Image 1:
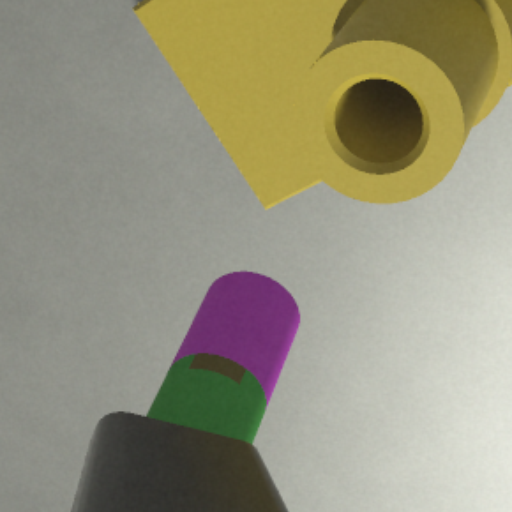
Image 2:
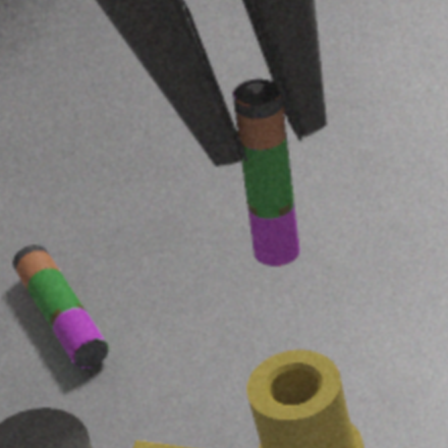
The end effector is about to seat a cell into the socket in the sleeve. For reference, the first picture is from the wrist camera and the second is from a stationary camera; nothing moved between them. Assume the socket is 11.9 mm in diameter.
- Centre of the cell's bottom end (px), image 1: (253, 308)
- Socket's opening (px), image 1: (376, 125)
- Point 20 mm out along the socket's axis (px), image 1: (335, 191)
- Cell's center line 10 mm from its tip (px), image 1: (226, 368)
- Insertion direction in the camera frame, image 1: [0.39, -0.55, 0.74]
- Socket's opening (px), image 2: (293, 384)
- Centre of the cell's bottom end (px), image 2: (277, 253)
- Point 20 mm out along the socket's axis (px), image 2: (279, 327)
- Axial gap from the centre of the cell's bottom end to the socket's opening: 44.1 mm
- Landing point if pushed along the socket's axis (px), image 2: (308, 383)
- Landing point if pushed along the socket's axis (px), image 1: (358, 142)

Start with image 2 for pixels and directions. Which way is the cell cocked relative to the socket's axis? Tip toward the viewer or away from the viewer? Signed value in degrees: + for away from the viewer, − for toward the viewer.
-6

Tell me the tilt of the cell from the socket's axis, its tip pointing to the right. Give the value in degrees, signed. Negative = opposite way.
-5

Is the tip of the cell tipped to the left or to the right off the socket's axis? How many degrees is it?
5 degrees left

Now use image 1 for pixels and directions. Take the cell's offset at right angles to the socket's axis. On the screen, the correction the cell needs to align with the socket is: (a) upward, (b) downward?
(a) upward

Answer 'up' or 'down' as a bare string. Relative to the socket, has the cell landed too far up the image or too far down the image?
down
